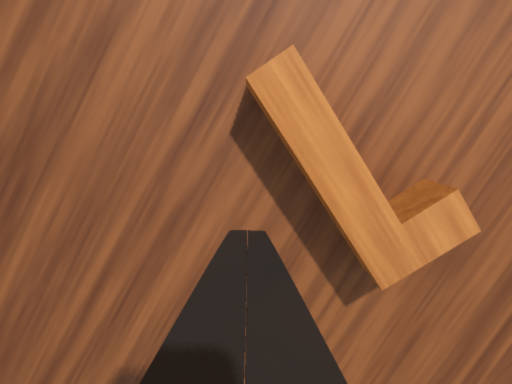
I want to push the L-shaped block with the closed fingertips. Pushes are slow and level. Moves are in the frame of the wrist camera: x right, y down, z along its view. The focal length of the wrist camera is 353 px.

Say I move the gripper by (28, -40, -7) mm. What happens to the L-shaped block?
It slides, and turns clockwise by about 20° (seen from above).

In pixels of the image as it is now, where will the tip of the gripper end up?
(317, 137)

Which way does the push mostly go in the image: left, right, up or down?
up

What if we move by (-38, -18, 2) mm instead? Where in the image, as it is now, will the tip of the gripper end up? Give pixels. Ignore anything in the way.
(159, 190)

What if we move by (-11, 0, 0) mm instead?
(221, 234)

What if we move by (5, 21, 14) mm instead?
(258, 276)
